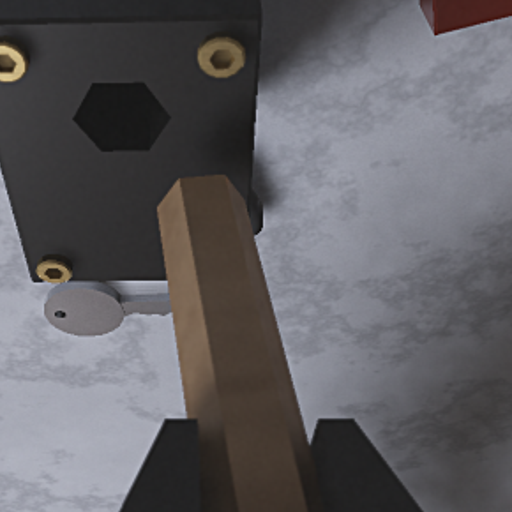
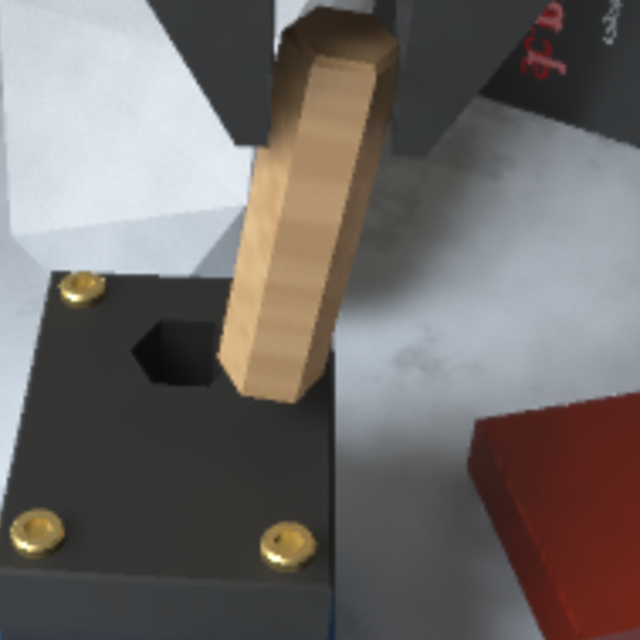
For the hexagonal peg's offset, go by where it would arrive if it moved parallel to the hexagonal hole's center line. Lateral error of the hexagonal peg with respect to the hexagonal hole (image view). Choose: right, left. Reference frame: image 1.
Right
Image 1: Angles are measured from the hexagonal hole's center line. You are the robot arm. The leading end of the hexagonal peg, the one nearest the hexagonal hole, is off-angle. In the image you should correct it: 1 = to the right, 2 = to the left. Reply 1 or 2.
1
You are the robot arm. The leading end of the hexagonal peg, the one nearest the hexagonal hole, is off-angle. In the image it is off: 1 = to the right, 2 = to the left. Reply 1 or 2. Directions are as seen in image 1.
2
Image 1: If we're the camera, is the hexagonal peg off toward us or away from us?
away from us
